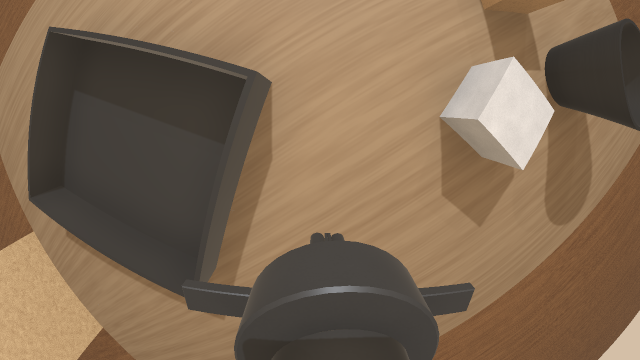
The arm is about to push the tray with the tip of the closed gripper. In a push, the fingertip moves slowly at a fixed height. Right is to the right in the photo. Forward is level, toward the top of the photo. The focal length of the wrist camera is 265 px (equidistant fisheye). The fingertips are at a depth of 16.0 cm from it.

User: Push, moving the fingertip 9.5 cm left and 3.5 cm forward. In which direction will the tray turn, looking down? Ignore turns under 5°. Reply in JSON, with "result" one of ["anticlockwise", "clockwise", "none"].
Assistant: {"result": "none"}
